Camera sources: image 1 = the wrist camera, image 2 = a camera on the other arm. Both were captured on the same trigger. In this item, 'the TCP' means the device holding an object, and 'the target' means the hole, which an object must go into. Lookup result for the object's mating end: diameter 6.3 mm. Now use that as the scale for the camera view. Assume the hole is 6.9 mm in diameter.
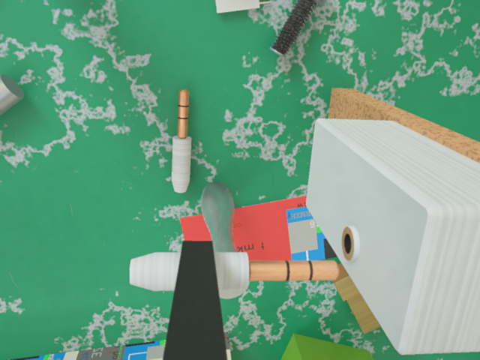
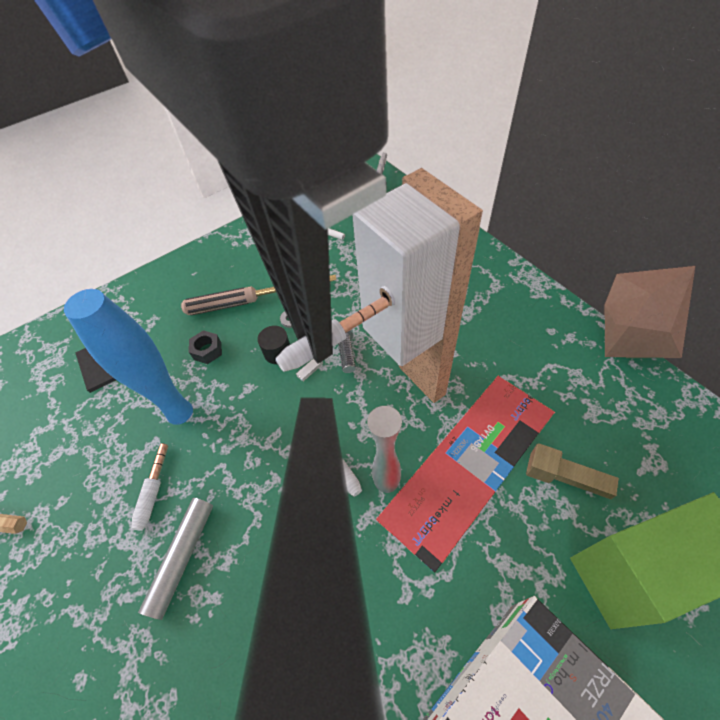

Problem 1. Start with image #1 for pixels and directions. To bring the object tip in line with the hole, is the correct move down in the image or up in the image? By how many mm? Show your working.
Tip at x=336, y=270, hole at x=347, y=243
Gap along the axis ≈ 4.9 mm
Pushed straight in, it lands at x=351, y=270
Its miss has a component of 26.5 px down in the image
Scale that way ≈ 3.05 px/mm
Offset = 26.5 / 3.05 = 8.7 mm
=> up, 8.7 mm
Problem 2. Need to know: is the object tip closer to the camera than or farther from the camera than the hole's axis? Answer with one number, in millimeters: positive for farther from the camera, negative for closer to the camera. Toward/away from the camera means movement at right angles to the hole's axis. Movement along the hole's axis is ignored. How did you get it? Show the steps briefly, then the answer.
Image #1: tip at x=336, y=270, hole at x=347, y=243
Image #2: tip at x=386, y=301, hole at x=385, y=297
Let g be the gap along the axis, d the offset away from image #1's camera, and s the offset downward in image #1
s ≈ 8.7 mm
In image #1 it looks 3.8 mm out along the axis: 0.94 g + 0.35 d - 0.01 s = 3.8
In image #2 it looks 2.1 mm across the axis (down is positive): 0.91 d + 0.42 s = 2.1
Solving: g = 4.8 mm, d = -1.7 mm
=> -1.7
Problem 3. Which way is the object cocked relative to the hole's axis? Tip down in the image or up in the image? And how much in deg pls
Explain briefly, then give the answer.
Tip at x=336, y=270
50 mm back along its center line: x=182, y=271
If it were straight, that would be at x=182, y=272
The difference has a component of 1.2 px up in the image
At about 3.27 px/mm, that's 1.2 / 3.27 = 0.4 mm
Its back end leans asin(0.4 / 50) = 0° that way
=> 0°
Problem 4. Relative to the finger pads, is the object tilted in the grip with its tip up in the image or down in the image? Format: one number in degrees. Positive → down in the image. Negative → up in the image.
1
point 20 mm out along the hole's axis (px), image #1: x=289, y=243
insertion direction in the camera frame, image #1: [0.99, 0.01, 0.13]
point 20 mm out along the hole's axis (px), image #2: x=356, y=315
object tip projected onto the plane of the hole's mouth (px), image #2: x=393, y=297
